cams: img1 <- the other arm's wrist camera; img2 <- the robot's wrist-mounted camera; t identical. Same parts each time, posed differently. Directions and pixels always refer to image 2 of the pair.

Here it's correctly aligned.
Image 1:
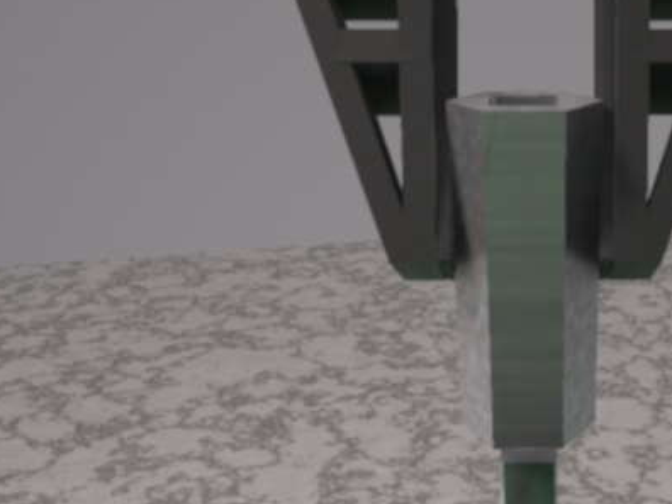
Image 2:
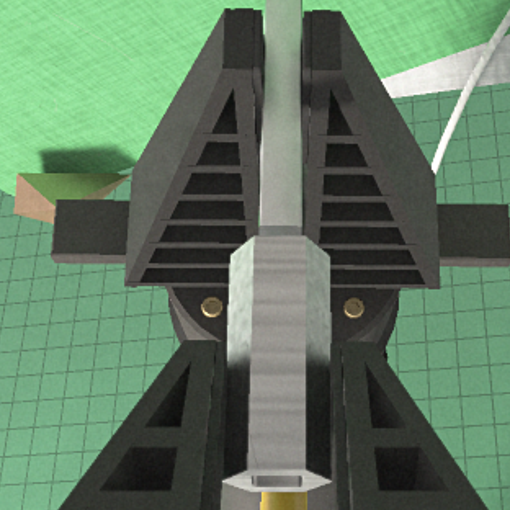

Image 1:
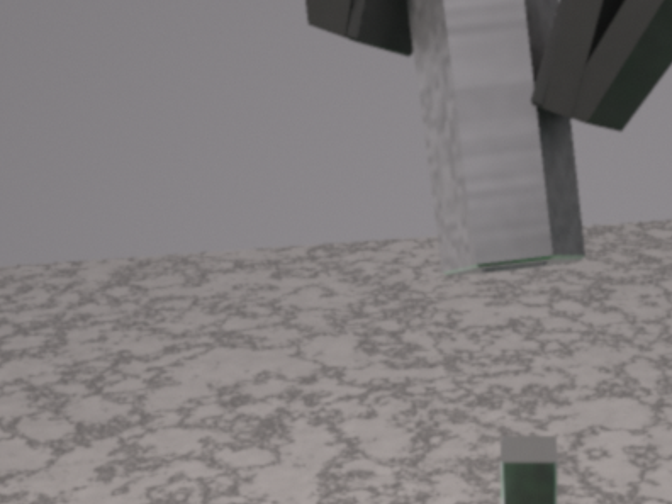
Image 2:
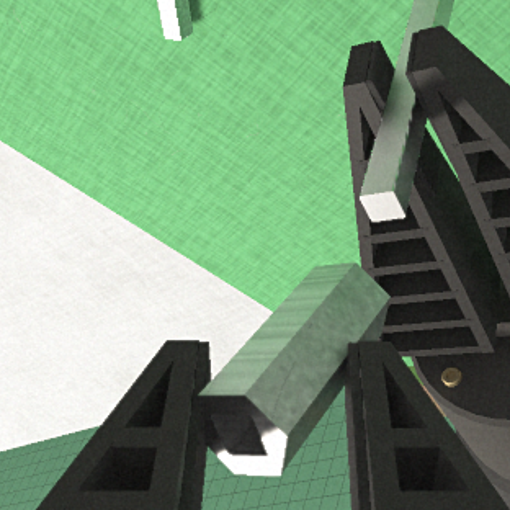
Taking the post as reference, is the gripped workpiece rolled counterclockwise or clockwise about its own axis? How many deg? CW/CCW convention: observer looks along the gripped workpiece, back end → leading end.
Counterclockwise, 3.1°

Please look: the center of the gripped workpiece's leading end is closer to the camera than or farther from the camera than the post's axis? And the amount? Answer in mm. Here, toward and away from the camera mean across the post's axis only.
0.0 mm

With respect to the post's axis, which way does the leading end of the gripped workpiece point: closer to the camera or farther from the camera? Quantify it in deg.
Farther, 14.0°

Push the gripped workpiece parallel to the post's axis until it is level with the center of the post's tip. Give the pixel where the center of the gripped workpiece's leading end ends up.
(373, 204)

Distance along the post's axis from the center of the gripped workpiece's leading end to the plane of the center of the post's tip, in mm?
20.7 mm

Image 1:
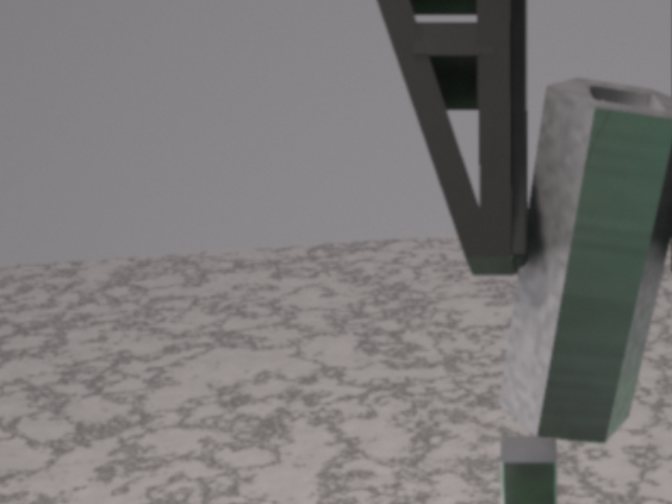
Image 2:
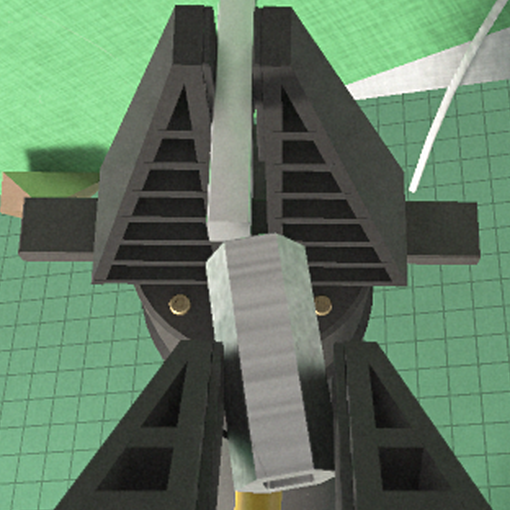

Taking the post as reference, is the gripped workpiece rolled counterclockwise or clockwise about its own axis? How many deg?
Counterclockwise, 5.0°

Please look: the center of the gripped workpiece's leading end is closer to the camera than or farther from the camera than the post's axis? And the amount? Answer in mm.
Closer, 1.3 mm

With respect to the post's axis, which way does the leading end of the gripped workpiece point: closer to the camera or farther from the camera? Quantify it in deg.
Closer, 3.0°

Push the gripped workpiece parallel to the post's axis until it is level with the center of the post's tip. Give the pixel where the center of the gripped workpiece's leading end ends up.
(255, 228)

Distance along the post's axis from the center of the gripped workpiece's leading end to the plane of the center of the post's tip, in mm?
4.0 mm

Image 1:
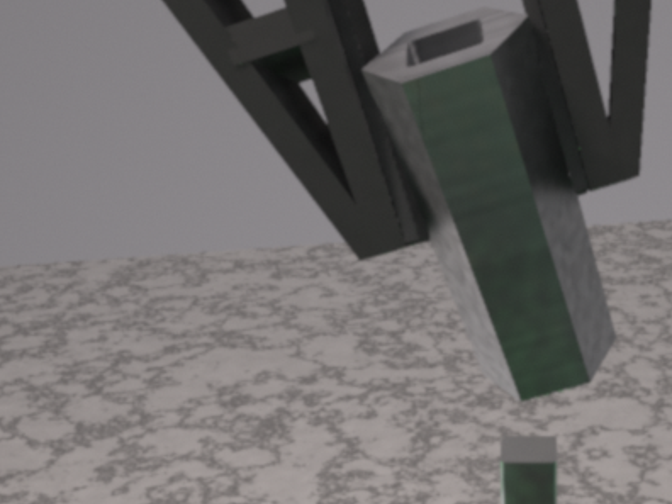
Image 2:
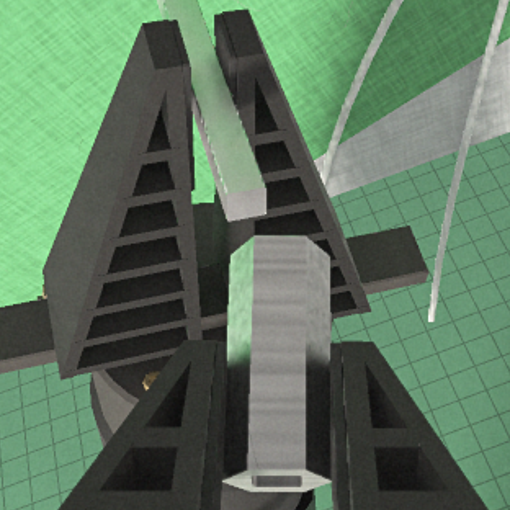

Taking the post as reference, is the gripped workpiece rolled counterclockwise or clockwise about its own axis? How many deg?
Counterclockwise, 3.2°

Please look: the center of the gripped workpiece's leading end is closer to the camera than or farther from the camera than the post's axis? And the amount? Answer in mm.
Farther, 0.6 mm

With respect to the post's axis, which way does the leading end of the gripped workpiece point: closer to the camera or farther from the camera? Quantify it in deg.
Closer, 9.7°

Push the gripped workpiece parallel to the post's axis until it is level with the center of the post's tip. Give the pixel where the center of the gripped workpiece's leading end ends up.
(261, 202)

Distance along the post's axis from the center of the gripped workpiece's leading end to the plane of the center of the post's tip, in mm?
10.9 mm

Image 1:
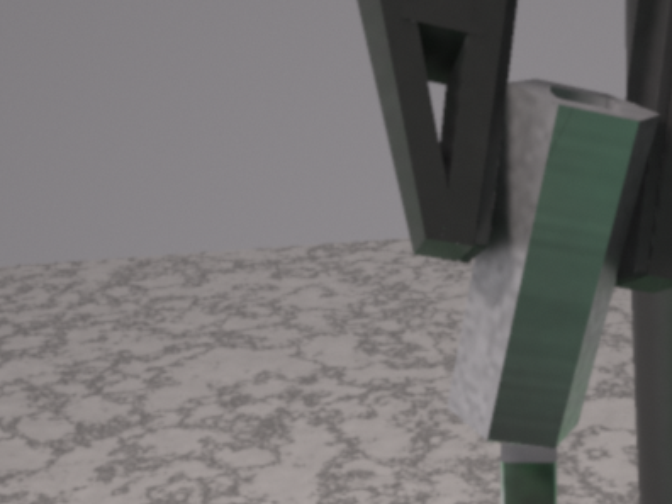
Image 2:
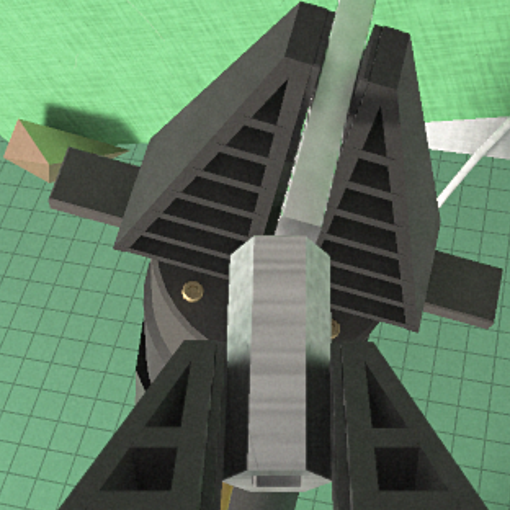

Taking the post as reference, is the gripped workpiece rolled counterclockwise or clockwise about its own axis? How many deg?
Counterclockwise, 8.8°

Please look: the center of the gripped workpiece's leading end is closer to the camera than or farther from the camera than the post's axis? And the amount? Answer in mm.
Farther, 0.6 mm

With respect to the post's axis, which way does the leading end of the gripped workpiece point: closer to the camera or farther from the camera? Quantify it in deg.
Closer, 1.2°

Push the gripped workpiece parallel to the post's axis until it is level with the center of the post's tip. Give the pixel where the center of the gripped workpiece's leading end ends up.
(286, 230)

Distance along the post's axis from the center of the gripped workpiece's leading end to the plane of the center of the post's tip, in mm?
4.2 mm

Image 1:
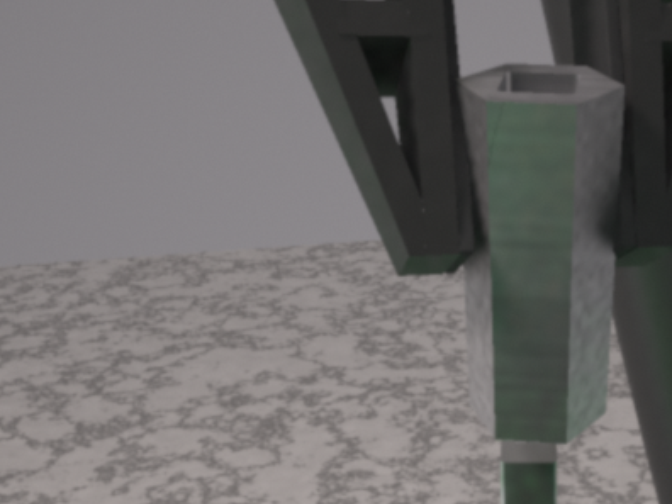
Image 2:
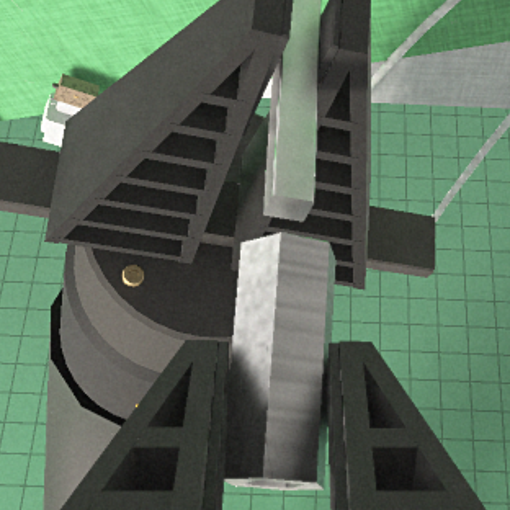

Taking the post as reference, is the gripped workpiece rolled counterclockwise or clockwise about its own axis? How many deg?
Clockwise, 6.1°

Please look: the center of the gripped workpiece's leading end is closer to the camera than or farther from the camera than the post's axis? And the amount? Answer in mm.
Farther, 2.2 mm

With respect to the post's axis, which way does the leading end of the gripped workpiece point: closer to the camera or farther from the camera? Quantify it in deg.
Closer, 7.1°

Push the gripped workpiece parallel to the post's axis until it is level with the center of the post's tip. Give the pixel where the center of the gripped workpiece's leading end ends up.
(291, 216)

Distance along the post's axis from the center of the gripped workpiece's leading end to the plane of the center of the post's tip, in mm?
5.7 mm
